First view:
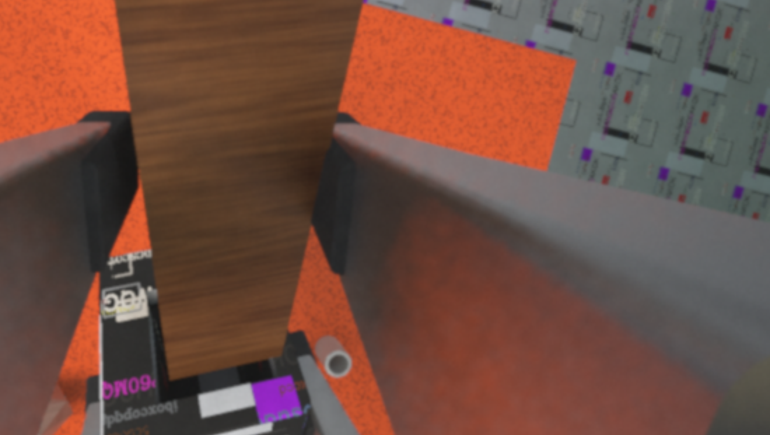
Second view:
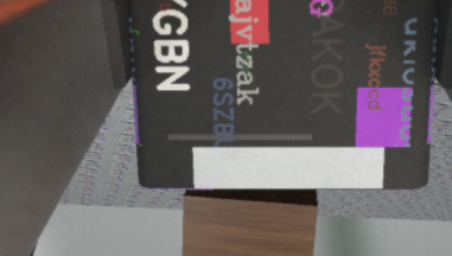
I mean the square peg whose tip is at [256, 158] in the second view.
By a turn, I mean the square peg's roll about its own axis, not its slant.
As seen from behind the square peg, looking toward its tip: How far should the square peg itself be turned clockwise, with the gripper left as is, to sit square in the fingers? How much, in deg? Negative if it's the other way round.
13
